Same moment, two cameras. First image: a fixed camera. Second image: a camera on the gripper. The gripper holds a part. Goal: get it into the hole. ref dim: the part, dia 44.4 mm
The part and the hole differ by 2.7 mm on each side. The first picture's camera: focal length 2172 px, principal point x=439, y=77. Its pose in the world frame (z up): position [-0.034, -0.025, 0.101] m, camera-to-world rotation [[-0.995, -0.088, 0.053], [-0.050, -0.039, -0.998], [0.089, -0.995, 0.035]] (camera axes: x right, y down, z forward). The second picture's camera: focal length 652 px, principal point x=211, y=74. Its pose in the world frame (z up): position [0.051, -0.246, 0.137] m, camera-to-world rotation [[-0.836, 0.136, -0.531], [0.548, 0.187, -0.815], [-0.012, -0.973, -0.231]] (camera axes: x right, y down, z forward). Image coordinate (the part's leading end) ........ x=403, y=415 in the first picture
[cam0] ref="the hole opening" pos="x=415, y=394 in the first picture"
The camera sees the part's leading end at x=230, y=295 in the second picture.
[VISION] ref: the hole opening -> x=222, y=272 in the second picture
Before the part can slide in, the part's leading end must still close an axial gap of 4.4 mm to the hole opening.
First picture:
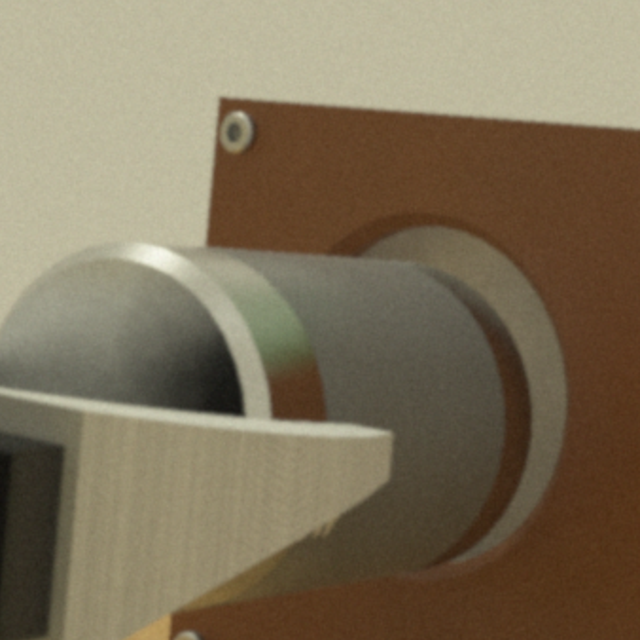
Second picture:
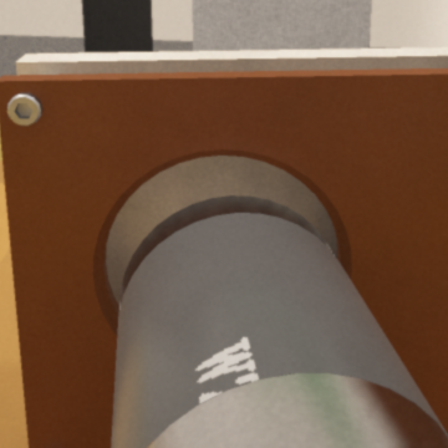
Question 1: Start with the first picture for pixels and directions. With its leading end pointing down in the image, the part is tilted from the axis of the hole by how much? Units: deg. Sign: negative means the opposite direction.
1
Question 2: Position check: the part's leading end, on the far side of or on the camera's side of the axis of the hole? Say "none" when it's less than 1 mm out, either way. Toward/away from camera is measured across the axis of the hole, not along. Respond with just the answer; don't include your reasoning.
none
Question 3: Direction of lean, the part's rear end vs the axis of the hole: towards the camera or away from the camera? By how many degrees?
5 degrees towards
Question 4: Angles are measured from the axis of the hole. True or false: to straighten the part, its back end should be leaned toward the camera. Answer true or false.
false
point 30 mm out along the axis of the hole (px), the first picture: x=287, y=403
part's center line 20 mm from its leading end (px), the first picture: x=329, y=418
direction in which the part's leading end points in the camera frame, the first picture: [0.49, 0.11, 0.86]
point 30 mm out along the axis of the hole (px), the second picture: x=229, y=368
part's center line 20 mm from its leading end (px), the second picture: x=246, y=356
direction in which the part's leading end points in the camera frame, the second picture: [-0.11, -0.19, 0.98]
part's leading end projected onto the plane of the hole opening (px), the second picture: x=229, y=283
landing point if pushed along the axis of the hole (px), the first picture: x=420, y=413
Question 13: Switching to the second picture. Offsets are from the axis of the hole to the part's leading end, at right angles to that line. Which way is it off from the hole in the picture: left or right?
Right
